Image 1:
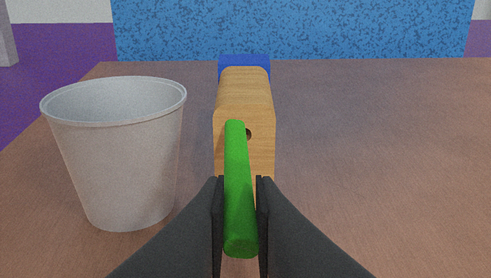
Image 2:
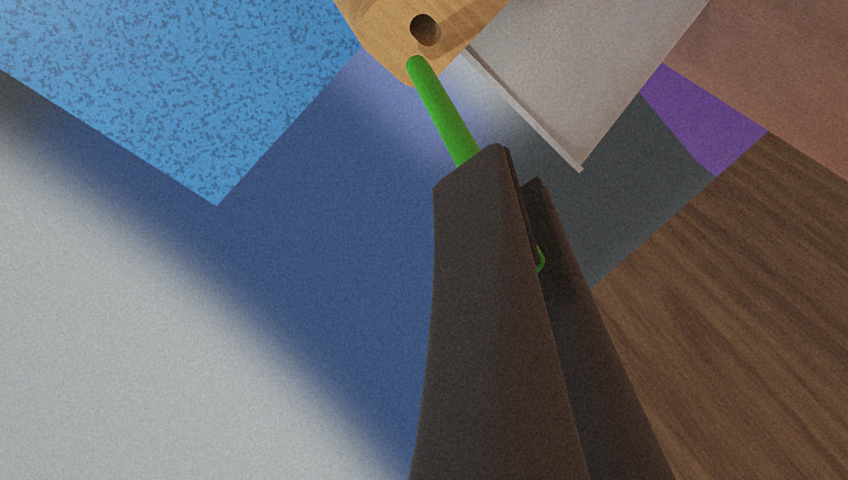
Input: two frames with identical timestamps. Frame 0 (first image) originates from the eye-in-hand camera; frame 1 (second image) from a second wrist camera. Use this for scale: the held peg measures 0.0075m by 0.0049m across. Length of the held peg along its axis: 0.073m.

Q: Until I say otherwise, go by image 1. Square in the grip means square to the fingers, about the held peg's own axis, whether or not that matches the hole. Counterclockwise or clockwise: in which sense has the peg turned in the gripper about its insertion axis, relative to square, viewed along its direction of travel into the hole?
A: Clockwise
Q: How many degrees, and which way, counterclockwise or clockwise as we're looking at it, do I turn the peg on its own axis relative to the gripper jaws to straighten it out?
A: 8 degrees counterclockwise
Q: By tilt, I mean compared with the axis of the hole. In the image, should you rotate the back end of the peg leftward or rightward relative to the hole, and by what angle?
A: Leftward, 2°
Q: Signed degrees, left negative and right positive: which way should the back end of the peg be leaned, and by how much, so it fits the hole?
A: -2°
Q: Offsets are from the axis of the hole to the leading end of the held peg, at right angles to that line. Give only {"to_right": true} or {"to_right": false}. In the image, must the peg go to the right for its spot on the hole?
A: {"to_right": true}
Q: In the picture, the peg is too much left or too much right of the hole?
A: Too much left
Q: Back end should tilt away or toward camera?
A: away
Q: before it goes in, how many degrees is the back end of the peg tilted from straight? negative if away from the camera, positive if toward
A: +3°
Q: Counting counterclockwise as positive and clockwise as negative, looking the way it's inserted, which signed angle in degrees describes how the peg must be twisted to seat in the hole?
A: 8°
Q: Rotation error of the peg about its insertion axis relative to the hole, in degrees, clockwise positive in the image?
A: +8
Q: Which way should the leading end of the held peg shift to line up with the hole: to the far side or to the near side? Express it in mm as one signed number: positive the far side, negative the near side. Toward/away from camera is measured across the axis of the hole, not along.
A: 6.9
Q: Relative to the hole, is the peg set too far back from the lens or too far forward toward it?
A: Too far forward toward the lens, 6.9 mm.
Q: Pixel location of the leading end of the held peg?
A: (234, 125)
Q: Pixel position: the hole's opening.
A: (240, 134)
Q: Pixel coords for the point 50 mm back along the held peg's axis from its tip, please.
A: (238, 192)
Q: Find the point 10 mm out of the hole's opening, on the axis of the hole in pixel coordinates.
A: (240, 146)
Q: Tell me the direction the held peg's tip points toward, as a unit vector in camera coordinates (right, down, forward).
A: [-0.04, -0.37, 0.93]
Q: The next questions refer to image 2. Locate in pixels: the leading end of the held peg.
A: (419, 69)
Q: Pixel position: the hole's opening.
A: (425, 30)
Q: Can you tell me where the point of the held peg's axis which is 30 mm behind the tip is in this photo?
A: (452, 128)
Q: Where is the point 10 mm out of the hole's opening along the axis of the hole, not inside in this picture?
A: (438, 45)
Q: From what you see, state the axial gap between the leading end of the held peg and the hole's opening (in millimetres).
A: 7.1 mm
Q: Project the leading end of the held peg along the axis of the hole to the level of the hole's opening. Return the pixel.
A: (410, 57)
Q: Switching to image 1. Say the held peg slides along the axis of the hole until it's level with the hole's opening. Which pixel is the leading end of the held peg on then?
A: (235, 118)
